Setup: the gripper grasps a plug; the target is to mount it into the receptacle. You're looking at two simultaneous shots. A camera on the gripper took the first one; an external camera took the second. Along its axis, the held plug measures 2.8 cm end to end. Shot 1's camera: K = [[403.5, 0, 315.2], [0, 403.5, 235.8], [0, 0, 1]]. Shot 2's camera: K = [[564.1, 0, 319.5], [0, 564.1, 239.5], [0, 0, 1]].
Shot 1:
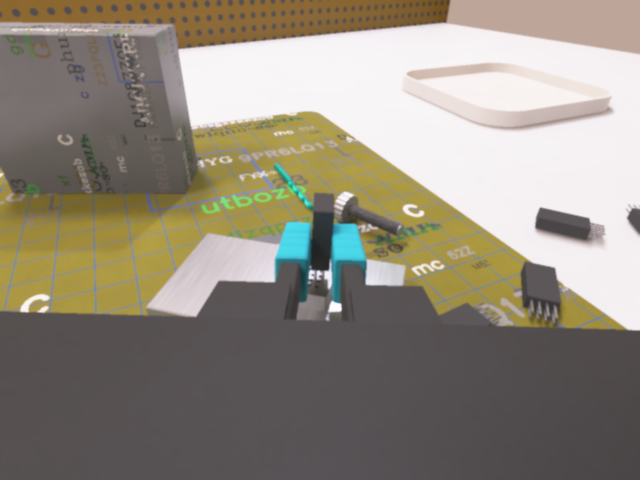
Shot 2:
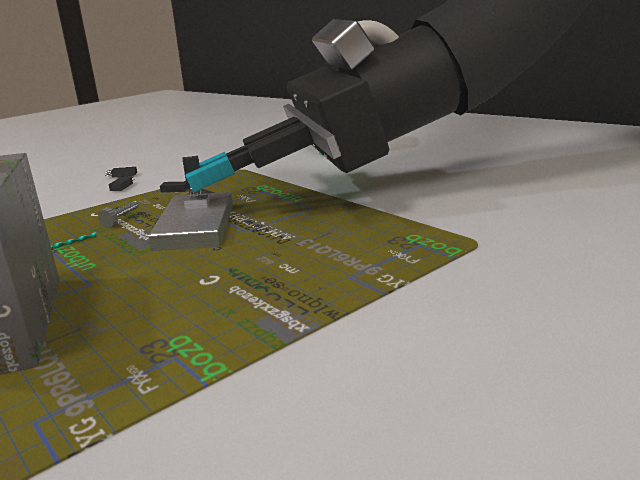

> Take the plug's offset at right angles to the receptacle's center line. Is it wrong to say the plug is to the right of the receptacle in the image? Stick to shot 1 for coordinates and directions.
No

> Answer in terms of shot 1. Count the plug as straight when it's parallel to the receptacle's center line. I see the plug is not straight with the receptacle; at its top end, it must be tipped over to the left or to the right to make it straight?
It must be tipped to the left.

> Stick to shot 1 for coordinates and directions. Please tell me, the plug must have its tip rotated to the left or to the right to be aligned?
To the right.

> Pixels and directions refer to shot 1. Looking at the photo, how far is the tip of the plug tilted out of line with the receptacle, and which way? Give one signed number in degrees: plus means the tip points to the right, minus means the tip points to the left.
-2°

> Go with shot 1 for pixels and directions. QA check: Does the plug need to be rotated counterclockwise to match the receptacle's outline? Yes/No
No

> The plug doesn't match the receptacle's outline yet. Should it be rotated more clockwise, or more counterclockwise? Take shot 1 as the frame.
It should be rotated more clockwise.

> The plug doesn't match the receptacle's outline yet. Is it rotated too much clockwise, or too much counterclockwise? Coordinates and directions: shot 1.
It's rotated too much counterclockwise.
